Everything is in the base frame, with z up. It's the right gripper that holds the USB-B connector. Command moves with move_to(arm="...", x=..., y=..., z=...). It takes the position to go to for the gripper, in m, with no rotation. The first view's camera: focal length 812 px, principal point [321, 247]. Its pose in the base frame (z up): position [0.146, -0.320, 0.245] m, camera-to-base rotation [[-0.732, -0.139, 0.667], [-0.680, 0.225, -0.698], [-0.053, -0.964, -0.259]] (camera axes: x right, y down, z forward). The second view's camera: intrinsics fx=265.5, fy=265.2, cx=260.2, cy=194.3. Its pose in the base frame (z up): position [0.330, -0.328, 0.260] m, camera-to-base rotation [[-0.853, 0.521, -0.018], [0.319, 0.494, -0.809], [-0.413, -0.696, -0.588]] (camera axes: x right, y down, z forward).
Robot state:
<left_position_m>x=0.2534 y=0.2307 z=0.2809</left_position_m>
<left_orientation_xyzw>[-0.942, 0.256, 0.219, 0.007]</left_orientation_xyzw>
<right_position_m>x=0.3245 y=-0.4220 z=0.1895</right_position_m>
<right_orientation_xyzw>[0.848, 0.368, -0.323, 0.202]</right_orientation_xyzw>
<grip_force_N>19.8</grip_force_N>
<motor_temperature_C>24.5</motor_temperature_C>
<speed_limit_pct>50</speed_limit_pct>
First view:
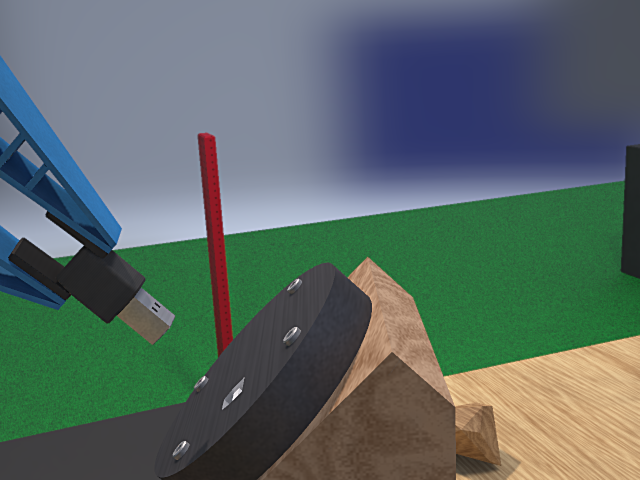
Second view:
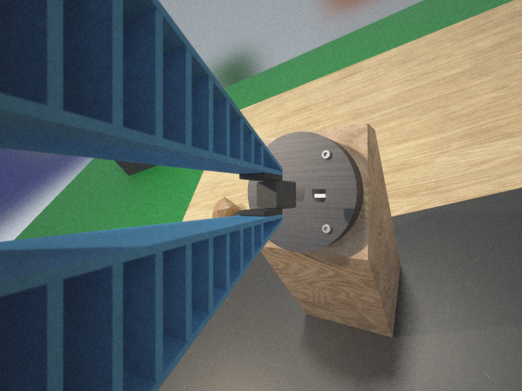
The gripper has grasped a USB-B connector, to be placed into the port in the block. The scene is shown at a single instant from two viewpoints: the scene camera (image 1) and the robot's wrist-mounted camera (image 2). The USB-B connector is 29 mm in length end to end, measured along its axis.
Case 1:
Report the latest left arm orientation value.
[-0.942, 0.256, 0.219, 0.007]

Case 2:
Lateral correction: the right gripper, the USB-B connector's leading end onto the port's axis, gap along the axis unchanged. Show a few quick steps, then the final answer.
Now at x=0.3245 y=-0.4220 z=0.1895
Move by x=-0.0008 y=0.0015 z=-0.0004
x: 0.3245 - 0.0008 = 0.3237
y: -0.4220 + 0.0015 = -0.4205
z: 0.1895 - 0.0004 = 0.1891
Answer: move_to(arm="right", x=0.3237, y=-0.4205, z=0.1891)

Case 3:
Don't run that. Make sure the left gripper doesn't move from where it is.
move_to(arm="left", x=0.2534, y=0.2307, z=0.2809)
